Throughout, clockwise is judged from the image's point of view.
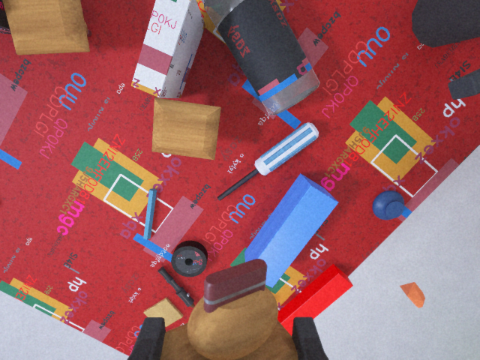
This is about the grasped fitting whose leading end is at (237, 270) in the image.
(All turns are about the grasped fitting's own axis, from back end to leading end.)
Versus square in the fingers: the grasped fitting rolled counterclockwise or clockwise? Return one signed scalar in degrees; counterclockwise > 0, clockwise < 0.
+30
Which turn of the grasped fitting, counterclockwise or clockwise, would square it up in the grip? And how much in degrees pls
30° clockwise
